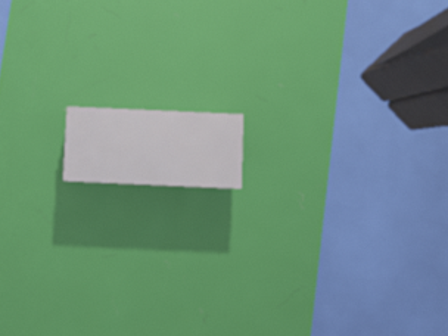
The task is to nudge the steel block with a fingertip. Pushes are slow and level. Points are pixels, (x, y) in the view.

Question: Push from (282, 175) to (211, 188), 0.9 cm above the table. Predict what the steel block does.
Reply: It slides, and turns clockwise by about 15° (seen from above).
